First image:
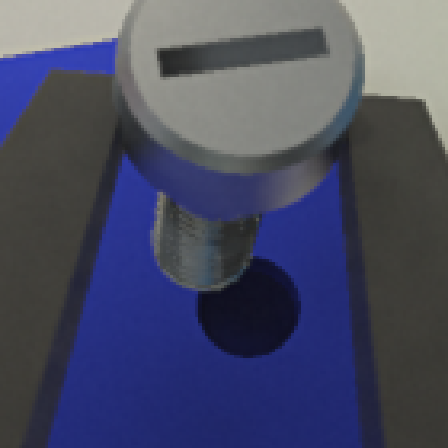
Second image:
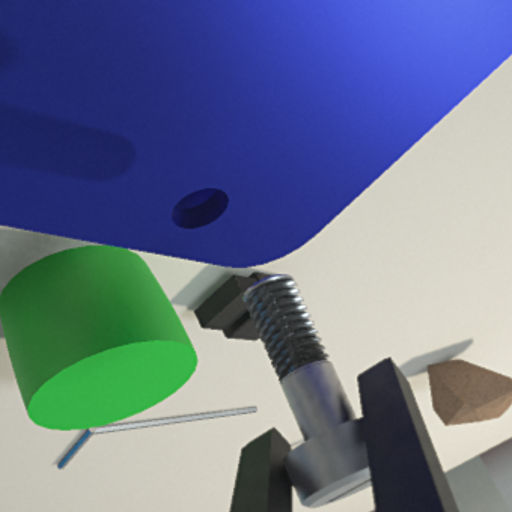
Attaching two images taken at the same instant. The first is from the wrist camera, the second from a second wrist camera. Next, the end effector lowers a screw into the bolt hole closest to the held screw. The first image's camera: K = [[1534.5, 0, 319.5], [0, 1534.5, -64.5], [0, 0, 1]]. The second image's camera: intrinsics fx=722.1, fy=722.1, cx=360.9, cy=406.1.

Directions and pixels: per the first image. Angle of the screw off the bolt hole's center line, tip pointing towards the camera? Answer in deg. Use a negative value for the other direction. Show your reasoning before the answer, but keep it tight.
Tip at (202, 243)
30 mm back along its center line: (232, 103)
If it were straight, that would be at (208, 113)
The difference has a component of 13.2 px away from the camera
At about 11.47 px/mm, that's 13.2 / 11.47 = 1.2 mm
Its back end leans asin(1.2 / 30) = 2° that way, so its tip points towards the camera
So: 2

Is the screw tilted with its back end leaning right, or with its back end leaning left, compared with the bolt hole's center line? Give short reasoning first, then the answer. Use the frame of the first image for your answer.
Tip at (202, 243)
30 mm back along its center line: (232, 103)
If it were straight, that would be at (208, 113)
The difference has a component of 22.5 px right
At about 12.56 px/mm, that's 22.5 / 12.56 = 1.8 mm
Its back end leans asin(1.8 / 30) = 3° that way, so its tip points left
So: Right

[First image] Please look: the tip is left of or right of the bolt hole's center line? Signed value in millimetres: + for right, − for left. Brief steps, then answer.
Tip at (202, 243), bolt hole at (248, 306)
Gap along the axis ≈ 22.2 mm
Pushed straight in, it lands at (198, 314)
Its miss has a component of 48.9 px left
Scale that way ≈ 9.2 px/mm
Offset = 48.9 / 9.2 = 5.3 mm
So: -5.3

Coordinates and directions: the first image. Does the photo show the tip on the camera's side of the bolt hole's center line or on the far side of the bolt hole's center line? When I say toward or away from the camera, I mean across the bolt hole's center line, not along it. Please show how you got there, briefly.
The first image: tip at (202, 243), bolt hole at (248, 306)
The second image: tip at (268, 288), bolt hole at (200, 209)
Let g be the gap along the axis, d the offset away from the first image's camera, and s the offset to the right in the first image
s ≈ -5.3 mm
In the first image it looks 5.2 mm out along the axis: 0.3 g + 0.95 d + 0.05 s = 5.2
In the second image it looks 16.7 mm out along the axis: 0.83 g + 0.53 d + 0.18 s = 16.7
Solving: g = 22.0 mm, d = -1.2 mm
So: Camera's side

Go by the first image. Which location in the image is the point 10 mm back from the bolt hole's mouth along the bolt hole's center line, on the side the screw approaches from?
(252, 276)

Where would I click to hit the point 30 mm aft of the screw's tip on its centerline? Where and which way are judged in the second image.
(335, 440)

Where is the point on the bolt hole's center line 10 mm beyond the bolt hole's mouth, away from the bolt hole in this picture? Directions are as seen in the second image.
(221, 251)

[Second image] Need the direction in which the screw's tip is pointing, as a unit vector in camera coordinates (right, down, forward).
[-0.41, -0.89, 0.21]

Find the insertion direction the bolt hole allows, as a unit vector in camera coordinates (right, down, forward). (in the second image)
[-0.44, -0.86, 0.26]

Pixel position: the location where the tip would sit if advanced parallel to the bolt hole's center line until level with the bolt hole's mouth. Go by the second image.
(219, 190)

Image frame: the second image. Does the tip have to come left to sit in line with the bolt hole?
Yes

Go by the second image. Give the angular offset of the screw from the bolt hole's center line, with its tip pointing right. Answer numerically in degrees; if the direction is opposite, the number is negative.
3

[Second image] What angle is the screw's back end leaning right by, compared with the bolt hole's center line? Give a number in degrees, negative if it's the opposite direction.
-3
